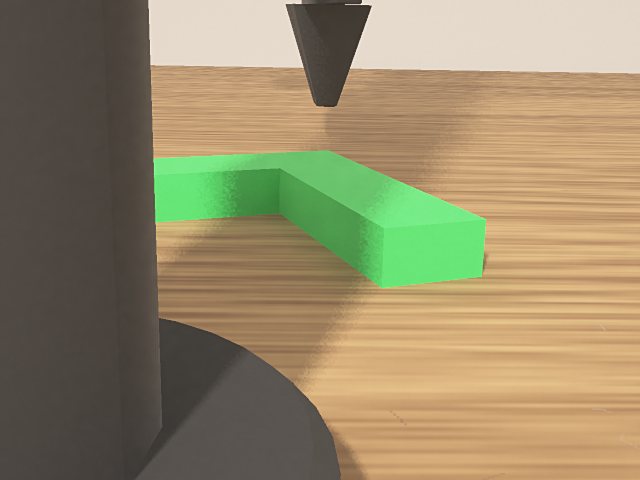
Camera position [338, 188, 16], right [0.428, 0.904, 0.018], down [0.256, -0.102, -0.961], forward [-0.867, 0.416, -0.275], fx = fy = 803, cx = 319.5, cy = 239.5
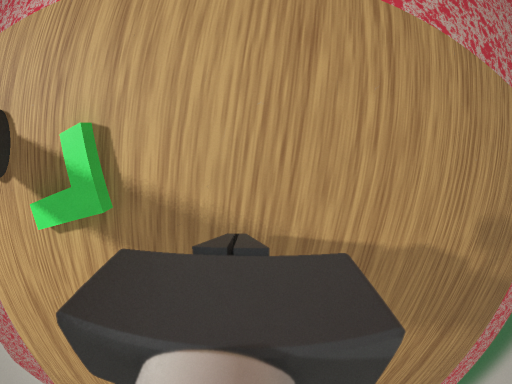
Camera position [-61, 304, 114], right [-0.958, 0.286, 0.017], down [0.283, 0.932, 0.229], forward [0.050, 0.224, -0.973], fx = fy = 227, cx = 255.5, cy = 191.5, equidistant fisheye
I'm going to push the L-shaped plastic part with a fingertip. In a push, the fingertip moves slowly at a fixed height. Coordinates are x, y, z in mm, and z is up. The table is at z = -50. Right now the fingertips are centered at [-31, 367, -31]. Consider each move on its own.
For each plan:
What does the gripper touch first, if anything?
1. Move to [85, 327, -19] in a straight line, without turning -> Nothing
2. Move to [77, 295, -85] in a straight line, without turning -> The table
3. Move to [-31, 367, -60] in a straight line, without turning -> The table
